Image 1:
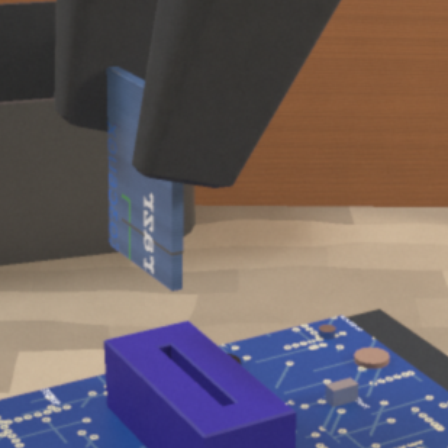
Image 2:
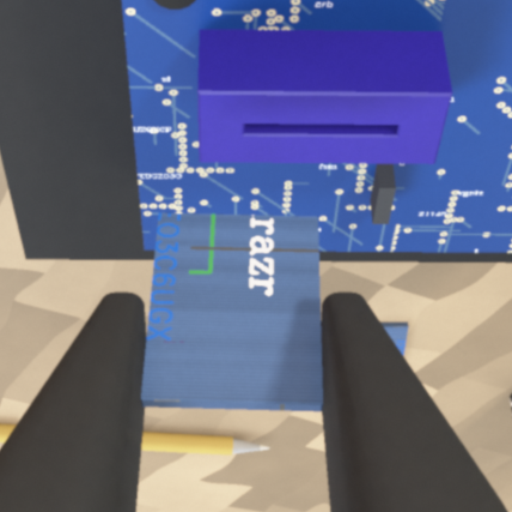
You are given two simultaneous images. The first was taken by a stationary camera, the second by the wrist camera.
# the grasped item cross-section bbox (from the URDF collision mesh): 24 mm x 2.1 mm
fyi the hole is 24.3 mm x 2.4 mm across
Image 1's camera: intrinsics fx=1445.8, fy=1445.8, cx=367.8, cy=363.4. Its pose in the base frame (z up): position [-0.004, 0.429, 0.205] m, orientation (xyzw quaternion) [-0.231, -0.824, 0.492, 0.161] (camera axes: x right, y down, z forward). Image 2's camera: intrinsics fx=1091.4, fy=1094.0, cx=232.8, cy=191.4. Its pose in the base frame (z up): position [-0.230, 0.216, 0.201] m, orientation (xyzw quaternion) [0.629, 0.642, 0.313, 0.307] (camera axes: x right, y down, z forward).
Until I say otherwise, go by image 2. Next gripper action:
Tilt the grasped item's back end 3° away from the camera, pivoting on its leading end. Shift the grasped item 13 mm right and 2 mm toward the camera. Then slide it straight in.

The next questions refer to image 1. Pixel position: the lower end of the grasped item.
(145, 267)

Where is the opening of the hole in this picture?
(196, 373)

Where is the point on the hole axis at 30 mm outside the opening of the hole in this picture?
(192, 209)

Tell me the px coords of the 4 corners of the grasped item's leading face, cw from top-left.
(109, 245), (120, 244), (182, 289), (171, 292)

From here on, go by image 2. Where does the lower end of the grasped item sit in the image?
(238, 218)

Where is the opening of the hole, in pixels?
(321, 130)

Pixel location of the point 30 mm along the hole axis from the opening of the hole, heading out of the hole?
(331, 291)

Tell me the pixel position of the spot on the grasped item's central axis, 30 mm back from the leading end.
(232, 392)

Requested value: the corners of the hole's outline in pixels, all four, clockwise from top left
(244, 124), (399, 126), (397, 136), (244, 134)

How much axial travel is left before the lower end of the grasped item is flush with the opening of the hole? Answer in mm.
15 mm

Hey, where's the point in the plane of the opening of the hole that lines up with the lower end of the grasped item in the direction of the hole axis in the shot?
(238, 141)

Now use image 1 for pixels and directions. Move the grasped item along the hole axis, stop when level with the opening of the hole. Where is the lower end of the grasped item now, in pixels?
(148, 346)
